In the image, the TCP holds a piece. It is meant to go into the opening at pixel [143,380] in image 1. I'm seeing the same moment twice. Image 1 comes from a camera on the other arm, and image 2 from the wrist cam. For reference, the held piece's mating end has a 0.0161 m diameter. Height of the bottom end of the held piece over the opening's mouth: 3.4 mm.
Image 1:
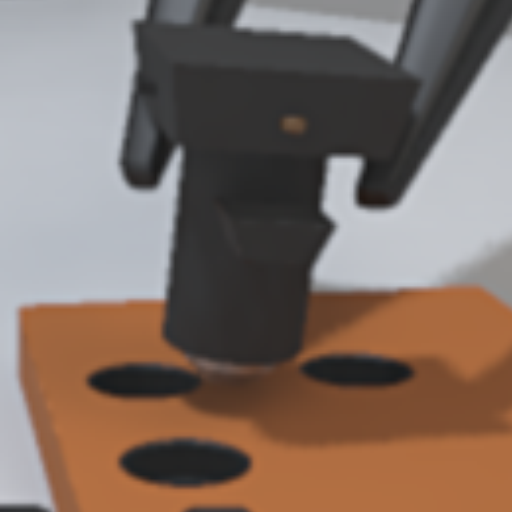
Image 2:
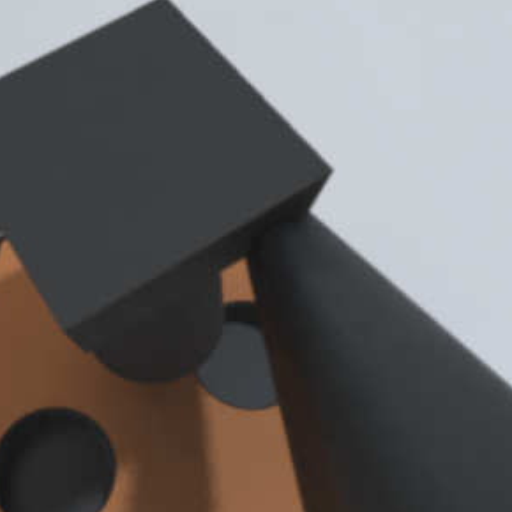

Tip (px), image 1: (227, 376)
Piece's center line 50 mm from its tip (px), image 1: (266, 69)
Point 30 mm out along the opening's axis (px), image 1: (144, 205)
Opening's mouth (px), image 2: (247, 353)
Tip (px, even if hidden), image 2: (156, 333)
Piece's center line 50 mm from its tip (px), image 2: (123, 155)
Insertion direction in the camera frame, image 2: [0.00, 0.65, 0.76]
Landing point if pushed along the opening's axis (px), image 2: (156, 342)
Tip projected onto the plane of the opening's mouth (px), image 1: (226, 395)
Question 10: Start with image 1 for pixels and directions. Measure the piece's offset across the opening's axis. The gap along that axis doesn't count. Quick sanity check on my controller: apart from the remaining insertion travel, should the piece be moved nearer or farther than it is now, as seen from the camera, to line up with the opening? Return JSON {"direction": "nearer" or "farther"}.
{"direction": "farther"}
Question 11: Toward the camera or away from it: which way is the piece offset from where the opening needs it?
Toward
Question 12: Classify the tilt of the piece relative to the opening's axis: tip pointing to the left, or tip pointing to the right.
Left
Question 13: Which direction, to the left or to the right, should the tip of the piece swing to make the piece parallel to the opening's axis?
Right
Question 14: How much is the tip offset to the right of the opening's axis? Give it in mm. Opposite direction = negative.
14
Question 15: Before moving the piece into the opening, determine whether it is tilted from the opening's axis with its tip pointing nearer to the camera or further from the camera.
Further
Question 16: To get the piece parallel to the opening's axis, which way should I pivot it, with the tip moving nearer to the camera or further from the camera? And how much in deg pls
Nearer, 2°
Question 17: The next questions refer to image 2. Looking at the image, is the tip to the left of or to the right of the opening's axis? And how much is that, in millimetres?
Left, 15 mm
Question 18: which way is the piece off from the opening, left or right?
left
